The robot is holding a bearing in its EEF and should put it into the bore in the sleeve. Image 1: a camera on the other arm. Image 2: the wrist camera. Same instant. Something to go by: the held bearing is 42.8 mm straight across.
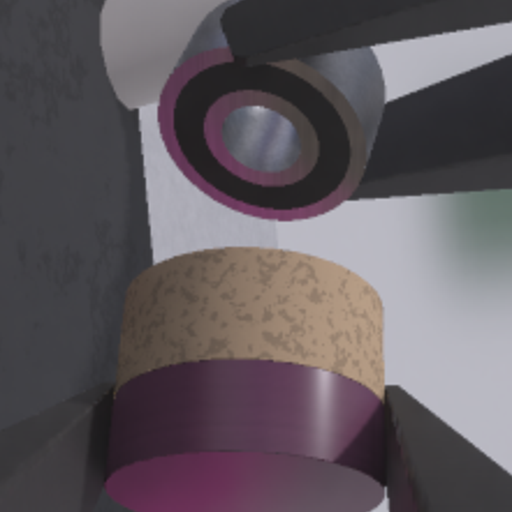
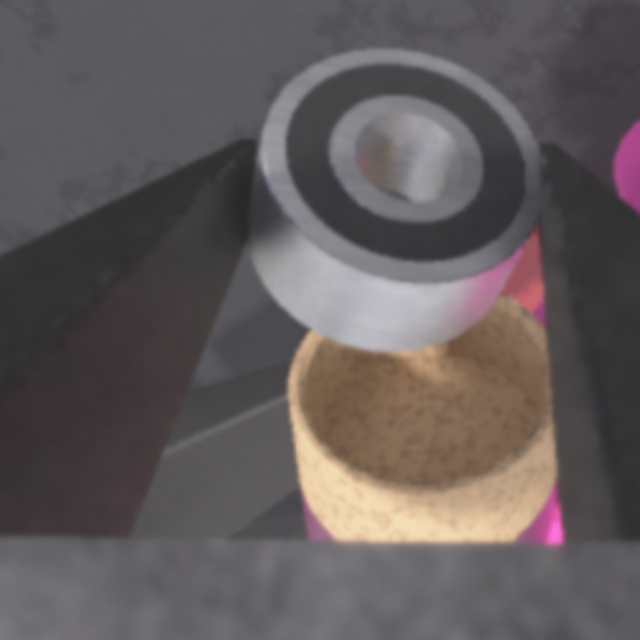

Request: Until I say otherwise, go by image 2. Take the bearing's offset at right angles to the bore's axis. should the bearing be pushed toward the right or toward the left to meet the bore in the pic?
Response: toward the right
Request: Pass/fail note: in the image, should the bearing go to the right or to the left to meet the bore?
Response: To the right
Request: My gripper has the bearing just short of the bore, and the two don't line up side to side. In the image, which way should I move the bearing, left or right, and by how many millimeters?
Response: Right, 6.5 mm
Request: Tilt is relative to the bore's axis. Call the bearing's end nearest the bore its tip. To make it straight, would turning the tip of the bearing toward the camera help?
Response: Yes
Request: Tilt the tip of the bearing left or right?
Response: Right
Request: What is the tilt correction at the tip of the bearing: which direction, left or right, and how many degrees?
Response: Right, 14°
